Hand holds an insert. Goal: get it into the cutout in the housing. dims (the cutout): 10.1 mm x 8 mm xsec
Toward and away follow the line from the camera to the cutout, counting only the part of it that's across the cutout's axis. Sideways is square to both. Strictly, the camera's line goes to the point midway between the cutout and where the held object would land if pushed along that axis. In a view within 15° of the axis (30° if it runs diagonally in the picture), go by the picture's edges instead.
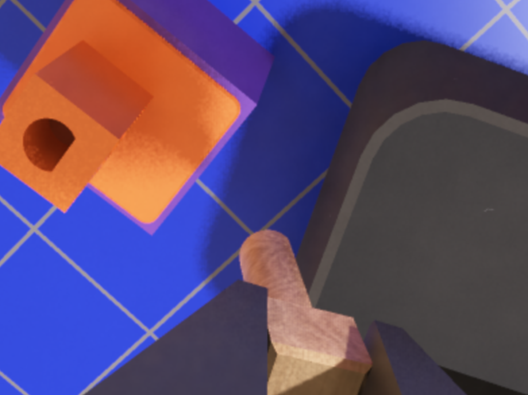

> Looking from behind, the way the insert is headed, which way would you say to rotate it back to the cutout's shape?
Clockwise.
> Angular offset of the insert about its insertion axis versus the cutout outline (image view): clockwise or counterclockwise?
counterclockwise
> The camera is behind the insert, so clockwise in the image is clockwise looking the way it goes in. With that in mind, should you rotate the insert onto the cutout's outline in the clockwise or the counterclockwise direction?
Rotate it in the clockwise direction.
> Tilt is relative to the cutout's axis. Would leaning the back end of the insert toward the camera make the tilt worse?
Yes
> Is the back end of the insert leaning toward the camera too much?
Yes
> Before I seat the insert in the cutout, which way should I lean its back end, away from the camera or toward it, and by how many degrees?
Away from the camera, by 6 degrees.
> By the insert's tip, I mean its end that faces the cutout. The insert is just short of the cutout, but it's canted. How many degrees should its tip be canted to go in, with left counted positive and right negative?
-8°
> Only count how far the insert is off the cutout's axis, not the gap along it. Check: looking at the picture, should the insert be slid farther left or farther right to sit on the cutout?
Farther left
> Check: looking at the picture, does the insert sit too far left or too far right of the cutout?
Too far right
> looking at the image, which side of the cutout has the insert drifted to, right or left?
right
